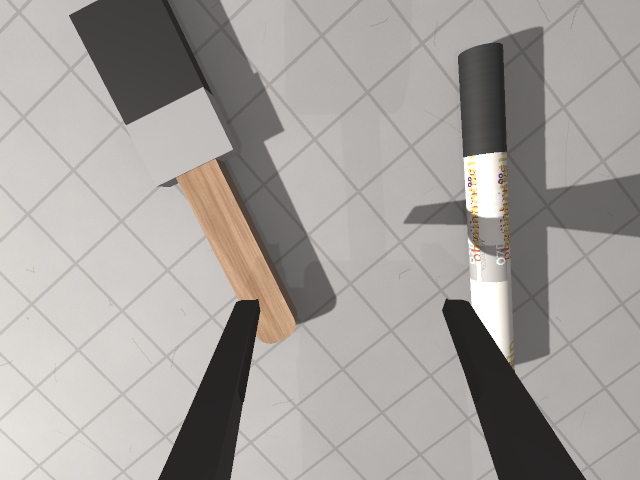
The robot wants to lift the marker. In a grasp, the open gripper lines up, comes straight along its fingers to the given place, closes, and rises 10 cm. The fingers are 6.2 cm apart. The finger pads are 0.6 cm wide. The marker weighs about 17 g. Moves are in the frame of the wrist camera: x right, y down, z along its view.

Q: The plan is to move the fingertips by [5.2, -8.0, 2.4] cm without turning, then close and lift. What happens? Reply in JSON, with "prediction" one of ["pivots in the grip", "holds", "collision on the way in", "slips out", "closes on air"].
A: {"prediction": "holds"}

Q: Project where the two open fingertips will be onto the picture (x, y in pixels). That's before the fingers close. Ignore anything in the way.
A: [397, 98] and [550, 97]

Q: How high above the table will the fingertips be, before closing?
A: 0.7 cm
